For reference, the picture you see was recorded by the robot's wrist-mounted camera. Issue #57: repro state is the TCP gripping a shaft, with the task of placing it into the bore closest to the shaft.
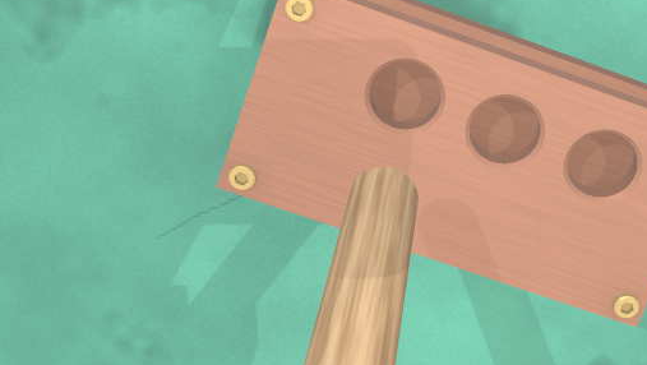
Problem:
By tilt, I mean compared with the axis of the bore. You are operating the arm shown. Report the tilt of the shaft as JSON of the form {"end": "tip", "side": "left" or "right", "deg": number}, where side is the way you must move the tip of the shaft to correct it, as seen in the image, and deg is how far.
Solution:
{"end": "tip", "side": "left", "deg": 2.3}
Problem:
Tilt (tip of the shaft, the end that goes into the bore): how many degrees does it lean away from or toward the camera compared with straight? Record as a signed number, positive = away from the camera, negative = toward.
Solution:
-6.5°
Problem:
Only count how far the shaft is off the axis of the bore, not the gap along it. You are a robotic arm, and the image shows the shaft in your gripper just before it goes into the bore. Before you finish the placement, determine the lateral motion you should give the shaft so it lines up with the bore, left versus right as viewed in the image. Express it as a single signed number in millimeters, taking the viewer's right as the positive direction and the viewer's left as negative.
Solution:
+2.1 mm
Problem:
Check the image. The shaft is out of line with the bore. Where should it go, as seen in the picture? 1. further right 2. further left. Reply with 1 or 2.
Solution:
1
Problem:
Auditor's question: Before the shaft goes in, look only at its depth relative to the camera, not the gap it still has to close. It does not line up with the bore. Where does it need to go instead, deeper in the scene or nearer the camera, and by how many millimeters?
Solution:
Nearer the camera, 7.6 mm
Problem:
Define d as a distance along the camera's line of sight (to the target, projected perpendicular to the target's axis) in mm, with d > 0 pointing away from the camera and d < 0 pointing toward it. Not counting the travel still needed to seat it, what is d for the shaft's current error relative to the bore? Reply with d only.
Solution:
7.6
